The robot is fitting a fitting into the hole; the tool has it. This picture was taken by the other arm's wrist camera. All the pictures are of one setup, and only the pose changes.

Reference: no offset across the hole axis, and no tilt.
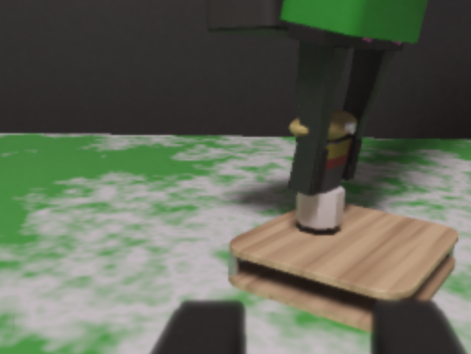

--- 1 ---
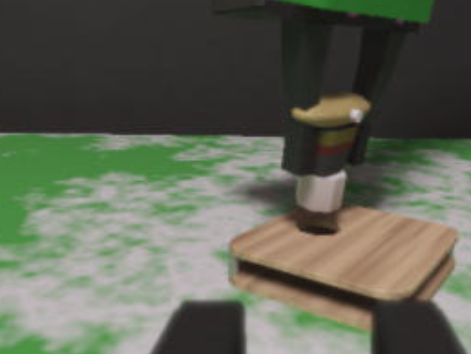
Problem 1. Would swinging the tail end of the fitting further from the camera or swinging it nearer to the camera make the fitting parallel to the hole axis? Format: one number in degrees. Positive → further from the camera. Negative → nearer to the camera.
8

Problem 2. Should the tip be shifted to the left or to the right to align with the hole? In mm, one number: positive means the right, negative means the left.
1.3

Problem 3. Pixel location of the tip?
[317, 202]

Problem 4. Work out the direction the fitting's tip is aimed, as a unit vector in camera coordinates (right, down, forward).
[-0.15, 0.94, 0.30]

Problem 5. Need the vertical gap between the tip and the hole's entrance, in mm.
12.3

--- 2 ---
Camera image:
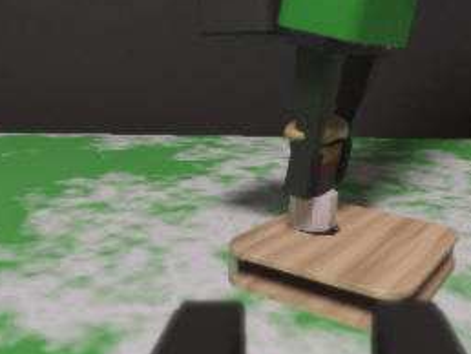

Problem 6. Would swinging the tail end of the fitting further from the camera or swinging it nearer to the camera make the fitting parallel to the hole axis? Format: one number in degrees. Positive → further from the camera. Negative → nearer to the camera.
0

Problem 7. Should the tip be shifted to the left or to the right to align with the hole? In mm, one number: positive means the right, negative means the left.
3.3

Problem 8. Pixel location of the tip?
[311, 224]

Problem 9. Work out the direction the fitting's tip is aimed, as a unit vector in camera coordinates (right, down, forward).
[-0.06, 0.98, 0.17]

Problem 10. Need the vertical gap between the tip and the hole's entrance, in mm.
0.7

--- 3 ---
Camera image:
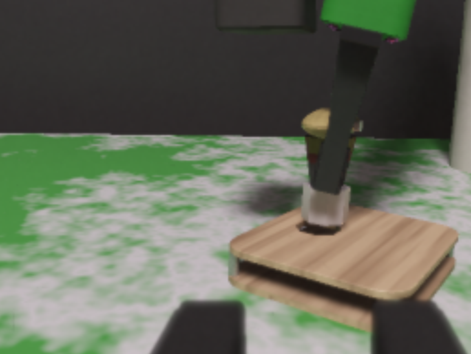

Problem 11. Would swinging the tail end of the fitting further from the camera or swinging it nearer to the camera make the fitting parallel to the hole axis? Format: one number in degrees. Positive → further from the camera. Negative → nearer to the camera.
-2

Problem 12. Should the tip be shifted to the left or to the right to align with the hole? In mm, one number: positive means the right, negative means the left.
-2.4

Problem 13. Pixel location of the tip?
[324, 219]

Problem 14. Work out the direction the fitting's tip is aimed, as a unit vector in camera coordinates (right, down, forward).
[-0.08, 0.99, 0.13]

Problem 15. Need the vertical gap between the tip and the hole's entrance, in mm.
3.7

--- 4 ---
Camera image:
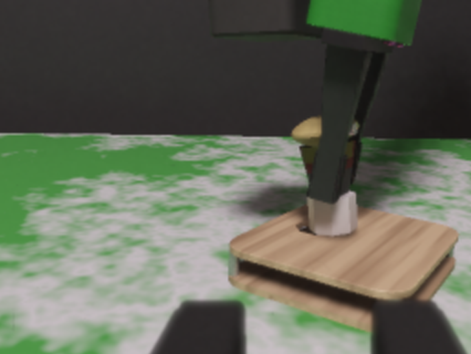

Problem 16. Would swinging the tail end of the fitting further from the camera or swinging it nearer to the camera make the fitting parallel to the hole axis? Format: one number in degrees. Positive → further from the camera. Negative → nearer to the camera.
-4

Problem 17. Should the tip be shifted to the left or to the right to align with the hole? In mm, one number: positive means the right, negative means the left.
-7.4

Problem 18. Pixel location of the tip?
[333, 229]

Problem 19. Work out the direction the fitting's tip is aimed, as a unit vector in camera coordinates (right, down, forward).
[0.07, 0.99, 0.09]

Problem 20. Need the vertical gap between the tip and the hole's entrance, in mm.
1.7

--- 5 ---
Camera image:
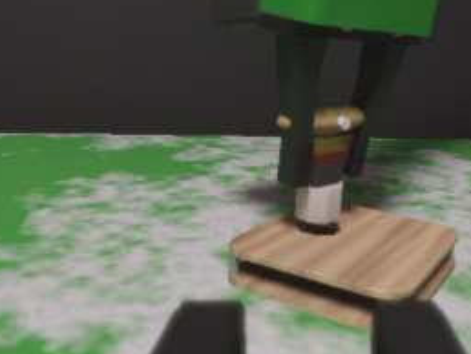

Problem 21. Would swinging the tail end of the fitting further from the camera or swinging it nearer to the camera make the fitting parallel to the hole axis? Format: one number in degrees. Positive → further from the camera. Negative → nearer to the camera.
2

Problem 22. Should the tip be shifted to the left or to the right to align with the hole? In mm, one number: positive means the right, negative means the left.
1.0

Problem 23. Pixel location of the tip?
[317, 215]

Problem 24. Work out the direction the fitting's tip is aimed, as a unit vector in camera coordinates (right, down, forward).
[-0.07, 0.98, 0.21]

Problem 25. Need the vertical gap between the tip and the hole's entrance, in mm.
6.4

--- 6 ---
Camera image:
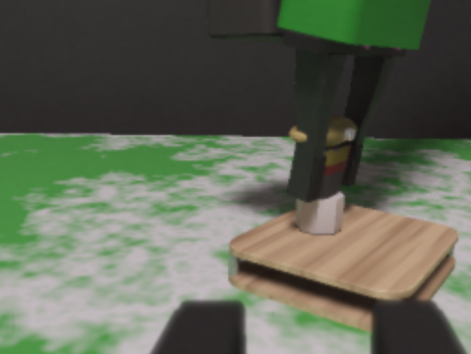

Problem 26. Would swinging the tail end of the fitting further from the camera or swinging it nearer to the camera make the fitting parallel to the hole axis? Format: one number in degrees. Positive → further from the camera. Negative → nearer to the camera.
0

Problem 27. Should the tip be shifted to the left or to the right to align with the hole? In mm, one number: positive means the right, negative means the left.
0.0

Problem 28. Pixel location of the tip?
[318, 227]

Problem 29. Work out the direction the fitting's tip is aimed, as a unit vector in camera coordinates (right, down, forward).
[-0.06, 0.98, 0.17]

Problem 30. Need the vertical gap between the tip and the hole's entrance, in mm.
0.2

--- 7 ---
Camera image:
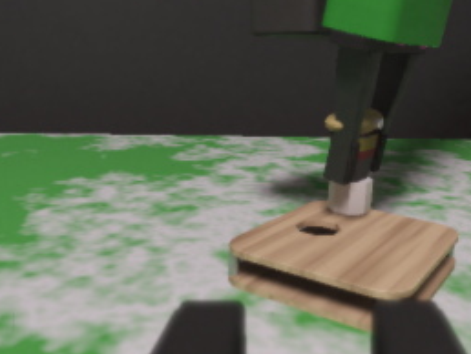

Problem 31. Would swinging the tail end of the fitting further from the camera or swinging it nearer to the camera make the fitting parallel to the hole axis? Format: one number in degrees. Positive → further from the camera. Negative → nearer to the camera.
0

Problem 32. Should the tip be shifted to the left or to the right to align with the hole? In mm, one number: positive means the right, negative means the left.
-14.7

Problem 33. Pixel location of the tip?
[348, 209]

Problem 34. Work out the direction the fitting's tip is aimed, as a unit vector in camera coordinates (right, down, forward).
[-0.06, 0.98, 0.16]

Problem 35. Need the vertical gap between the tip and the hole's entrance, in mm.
2.5
